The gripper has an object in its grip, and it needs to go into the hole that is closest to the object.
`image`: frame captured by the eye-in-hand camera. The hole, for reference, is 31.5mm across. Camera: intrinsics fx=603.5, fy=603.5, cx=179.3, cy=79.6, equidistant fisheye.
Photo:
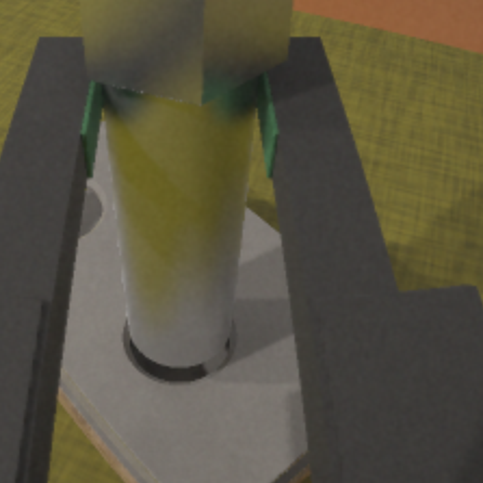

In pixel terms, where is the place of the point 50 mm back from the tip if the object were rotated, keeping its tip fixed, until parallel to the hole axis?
[179, 216]
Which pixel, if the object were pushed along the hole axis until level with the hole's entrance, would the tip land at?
[179, 338]
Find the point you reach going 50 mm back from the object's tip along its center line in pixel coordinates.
[179, 213]
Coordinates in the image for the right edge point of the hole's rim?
[230, 334]
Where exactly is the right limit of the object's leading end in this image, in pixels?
[231, 322]
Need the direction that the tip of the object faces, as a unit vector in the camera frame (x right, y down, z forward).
[0.00, 0.81, 0.59]
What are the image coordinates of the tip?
[179, 322]
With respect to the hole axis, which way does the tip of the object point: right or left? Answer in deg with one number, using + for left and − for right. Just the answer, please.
0
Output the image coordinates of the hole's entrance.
[179, 335]
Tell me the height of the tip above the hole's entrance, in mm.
9.8 mm
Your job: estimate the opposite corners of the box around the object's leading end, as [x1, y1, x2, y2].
[128, 281, 230, 367]
